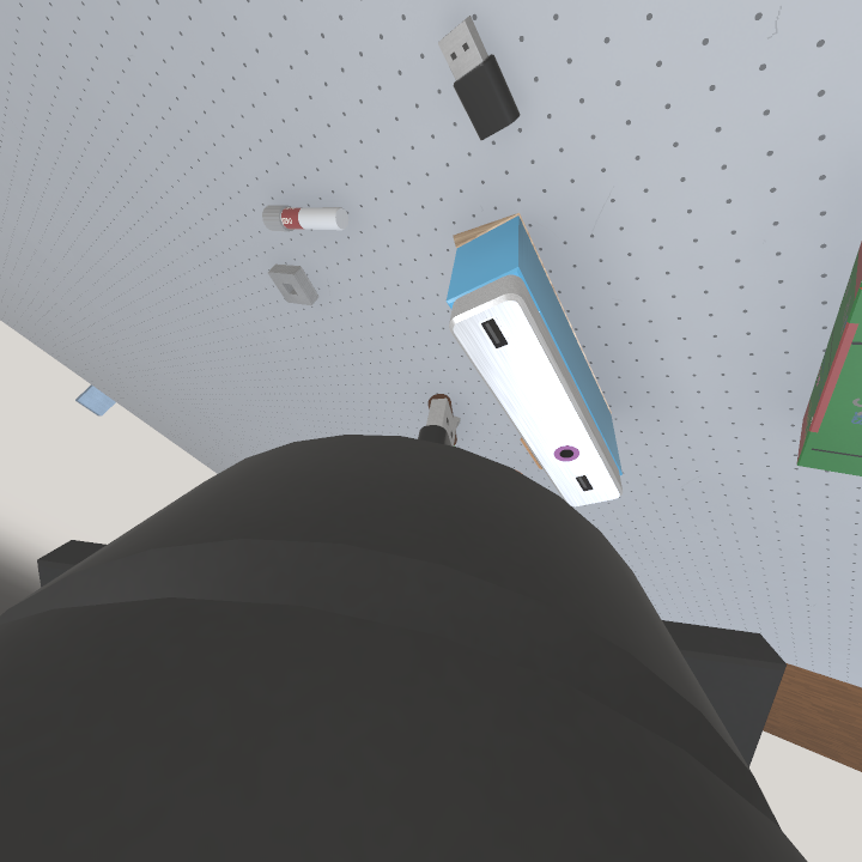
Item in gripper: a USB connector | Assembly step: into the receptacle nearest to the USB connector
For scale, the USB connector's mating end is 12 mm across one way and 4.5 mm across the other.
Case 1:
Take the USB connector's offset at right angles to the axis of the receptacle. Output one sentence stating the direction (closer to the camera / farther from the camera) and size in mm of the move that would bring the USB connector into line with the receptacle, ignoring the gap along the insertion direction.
Move it 5.7 mm farther from the camera.

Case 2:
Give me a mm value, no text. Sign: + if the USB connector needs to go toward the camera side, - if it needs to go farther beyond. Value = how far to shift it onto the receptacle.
-5.7

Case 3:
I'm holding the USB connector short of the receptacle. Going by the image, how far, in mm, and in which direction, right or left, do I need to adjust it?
13.1 mm, right

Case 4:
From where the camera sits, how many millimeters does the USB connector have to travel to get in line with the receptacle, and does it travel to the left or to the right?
13.1 mm, to the right

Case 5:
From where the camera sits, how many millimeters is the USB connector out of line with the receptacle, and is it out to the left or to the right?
13.1 mm, to the left

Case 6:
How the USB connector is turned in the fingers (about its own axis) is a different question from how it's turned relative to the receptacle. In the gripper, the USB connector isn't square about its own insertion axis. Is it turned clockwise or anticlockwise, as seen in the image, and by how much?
anticlockwise, 16°

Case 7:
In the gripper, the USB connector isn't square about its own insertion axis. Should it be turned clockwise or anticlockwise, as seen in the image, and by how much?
clockwise, 16°

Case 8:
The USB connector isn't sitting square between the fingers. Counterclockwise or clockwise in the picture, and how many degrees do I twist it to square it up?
Clockwise, 16°

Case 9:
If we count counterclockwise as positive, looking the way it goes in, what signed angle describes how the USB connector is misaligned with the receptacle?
-18°

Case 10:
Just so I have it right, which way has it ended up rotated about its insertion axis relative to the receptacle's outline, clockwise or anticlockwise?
Clockwise
